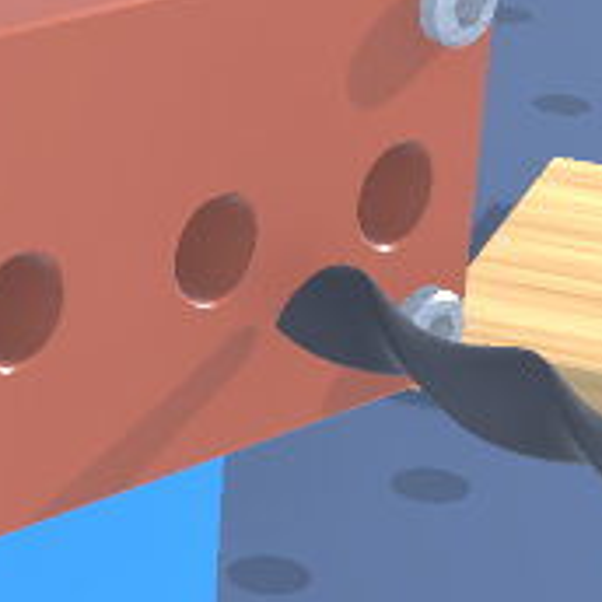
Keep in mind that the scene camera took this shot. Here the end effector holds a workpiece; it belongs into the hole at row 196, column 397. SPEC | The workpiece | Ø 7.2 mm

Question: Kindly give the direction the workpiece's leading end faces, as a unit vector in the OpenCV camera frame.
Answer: [-0.66, -0.42, 0.62]

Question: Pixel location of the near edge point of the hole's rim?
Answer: (366, 181)

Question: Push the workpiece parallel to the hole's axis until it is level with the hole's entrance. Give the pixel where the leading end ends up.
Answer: (294, 291)

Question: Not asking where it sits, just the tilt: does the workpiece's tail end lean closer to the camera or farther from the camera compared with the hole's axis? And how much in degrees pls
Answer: Closer, 2 deg

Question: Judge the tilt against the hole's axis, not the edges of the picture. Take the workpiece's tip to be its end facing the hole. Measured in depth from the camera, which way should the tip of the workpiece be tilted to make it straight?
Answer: Toward the camera

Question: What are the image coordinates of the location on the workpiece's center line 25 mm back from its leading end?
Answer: (549, 415)

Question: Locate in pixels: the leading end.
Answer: (309, 298)

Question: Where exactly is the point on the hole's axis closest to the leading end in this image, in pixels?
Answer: (413, 202)

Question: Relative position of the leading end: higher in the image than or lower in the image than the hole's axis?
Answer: Lower

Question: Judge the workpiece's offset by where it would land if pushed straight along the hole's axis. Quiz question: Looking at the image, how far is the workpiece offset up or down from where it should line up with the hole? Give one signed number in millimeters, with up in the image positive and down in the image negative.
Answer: -9.6 mm

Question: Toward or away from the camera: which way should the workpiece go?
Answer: Away from the camera

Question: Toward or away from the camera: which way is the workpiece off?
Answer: Toward the camera

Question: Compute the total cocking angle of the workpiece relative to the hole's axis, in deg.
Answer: 2 deg
